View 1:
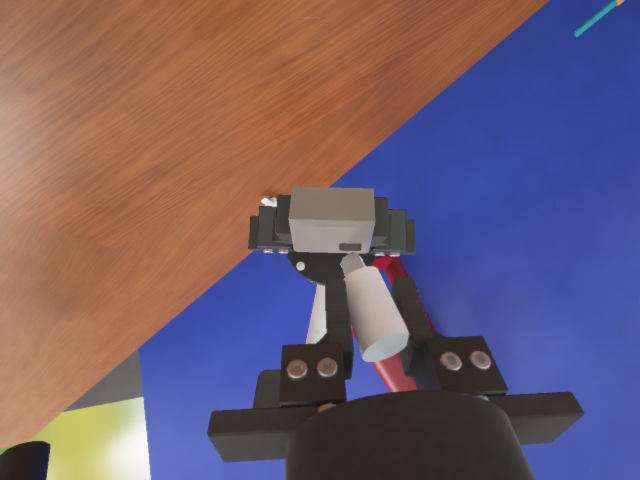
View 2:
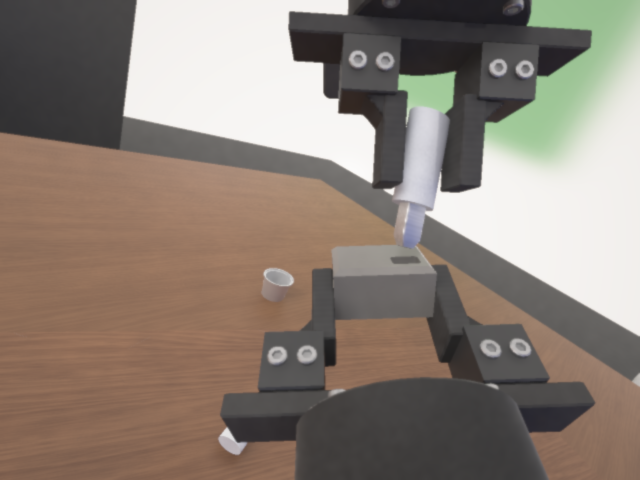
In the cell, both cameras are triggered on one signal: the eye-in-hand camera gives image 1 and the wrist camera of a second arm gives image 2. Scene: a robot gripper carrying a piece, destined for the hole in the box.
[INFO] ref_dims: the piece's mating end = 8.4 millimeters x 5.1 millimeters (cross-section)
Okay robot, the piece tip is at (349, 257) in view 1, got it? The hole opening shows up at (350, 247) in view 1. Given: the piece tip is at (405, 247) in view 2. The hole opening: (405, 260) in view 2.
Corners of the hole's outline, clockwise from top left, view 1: (339, 243), (362, 243), (361, 251), (338, 250)
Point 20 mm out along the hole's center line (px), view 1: (350, 291)
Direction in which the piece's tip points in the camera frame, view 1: [-0.20, -0.58, 0.79]
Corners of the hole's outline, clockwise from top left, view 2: (389, 256), (416, 256), (421, 263), (393, 264)
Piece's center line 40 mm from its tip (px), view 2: (427, 132)
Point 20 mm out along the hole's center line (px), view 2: (408, 202)
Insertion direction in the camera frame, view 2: [0.03, 0.94, 0.34]
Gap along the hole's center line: 4.7 mm
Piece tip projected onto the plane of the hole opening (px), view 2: (404, 260)
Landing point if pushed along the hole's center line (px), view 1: (349, 247)
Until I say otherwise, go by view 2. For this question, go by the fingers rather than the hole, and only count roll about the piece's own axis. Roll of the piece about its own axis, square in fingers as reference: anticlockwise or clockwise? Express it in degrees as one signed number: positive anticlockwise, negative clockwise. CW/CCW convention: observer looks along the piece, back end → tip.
31
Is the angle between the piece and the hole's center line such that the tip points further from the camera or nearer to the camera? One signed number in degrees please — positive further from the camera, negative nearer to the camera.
-25
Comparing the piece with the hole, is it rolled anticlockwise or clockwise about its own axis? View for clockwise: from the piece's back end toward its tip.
Anticlockwise
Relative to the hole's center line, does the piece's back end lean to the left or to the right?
Right
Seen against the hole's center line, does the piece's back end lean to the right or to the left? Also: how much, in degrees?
Right, 7 deg
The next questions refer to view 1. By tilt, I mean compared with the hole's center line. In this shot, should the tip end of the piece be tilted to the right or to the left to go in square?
It should be tilted to the right.
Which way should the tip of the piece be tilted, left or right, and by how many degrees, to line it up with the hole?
Right, 14 degrees
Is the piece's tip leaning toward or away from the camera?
It's leaning away from the camera.
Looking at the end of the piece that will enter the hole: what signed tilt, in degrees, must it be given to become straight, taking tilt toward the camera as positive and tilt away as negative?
21°
